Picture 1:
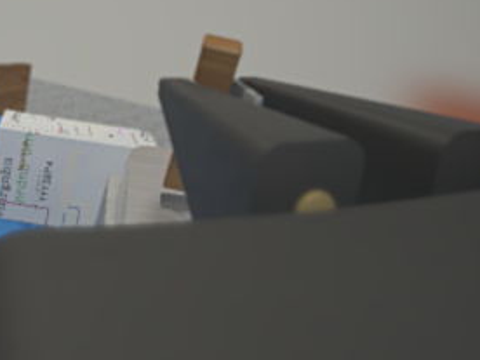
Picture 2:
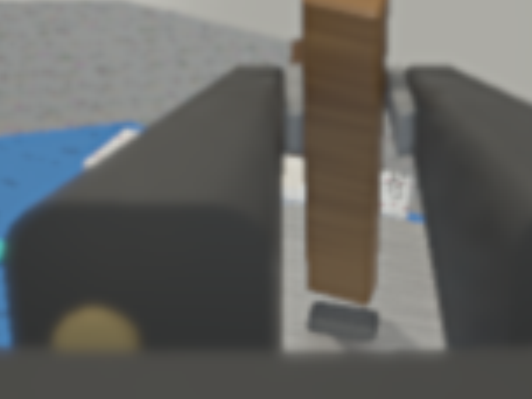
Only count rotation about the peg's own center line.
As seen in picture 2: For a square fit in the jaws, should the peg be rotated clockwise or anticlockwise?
anticlockwise
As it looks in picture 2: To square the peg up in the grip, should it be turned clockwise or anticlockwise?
anticlockwise
